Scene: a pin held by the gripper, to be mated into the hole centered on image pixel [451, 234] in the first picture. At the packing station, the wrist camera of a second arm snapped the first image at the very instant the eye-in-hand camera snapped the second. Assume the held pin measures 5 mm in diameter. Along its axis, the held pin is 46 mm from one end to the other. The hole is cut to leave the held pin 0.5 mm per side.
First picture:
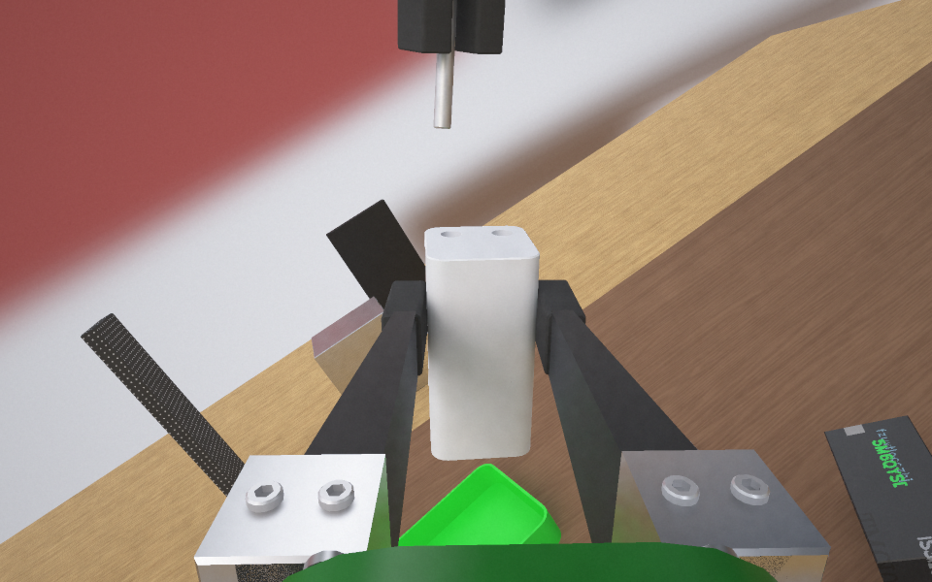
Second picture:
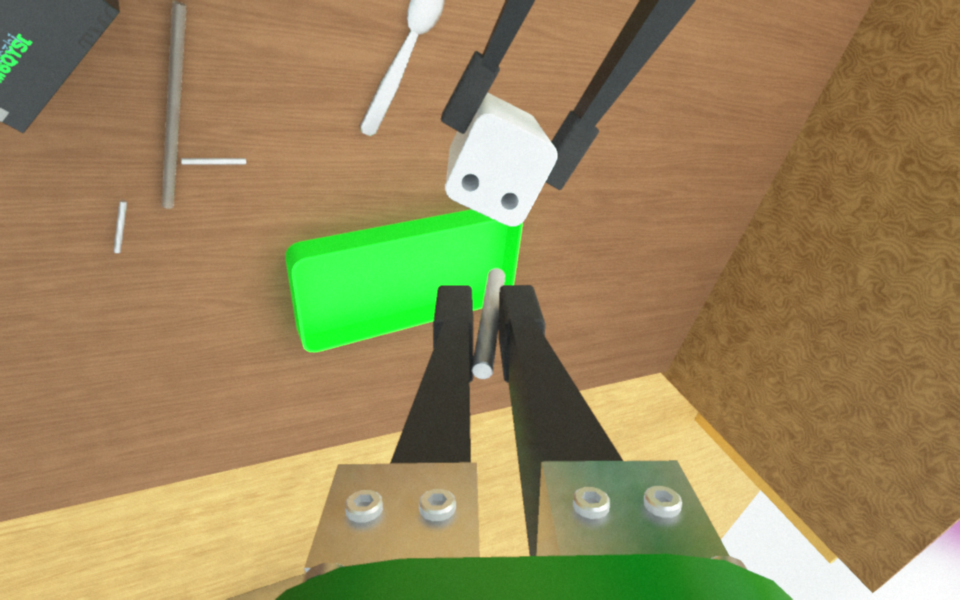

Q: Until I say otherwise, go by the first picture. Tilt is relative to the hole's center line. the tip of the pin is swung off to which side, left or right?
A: left
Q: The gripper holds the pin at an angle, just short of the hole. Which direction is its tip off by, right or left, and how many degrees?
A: Left, 4 degrees
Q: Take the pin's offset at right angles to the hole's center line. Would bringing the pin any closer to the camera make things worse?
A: No
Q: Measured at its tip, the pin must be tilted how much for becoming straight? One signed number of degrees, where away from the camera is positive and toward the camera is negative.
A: +8°
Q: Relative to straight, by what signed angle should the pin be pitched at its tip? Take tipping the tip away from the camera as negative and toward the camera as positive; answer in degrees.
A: -8°
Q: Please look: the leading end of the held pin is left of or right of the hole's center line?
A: Left
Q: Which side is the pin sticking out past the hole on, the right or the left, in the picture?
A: left
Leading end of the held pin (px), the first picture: [442, 128]
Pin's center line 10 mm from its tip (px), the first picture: [443, 91]
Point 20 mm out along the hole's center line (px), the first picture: [450, 161]
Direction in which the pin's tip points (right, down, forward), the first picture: [-0.06, 0.97, 0.23]
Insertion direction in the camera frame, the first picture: [0.00, 0.93, 0.36]
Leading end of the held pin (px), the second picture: [496, 275]
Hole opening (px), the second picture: [509, 201]
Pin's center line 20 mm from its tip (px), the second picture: [491, 311]
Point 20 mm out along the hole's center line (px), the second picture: [514, 220]
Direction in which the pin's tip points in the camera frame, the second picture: [0.09, -0.50, 0.86]
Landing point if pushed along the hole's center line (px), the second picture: [492, 243]
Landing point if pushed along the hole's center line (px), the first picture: [443, 219]
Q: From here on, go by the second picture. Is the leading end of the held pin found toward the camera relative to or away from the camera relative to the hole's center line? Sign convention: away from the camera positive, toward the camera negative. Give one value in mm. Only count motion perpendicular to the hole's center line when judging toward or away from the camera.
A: +13.4
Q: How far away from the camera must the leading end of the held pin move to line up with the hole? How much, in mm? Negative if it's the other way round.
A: -13.4
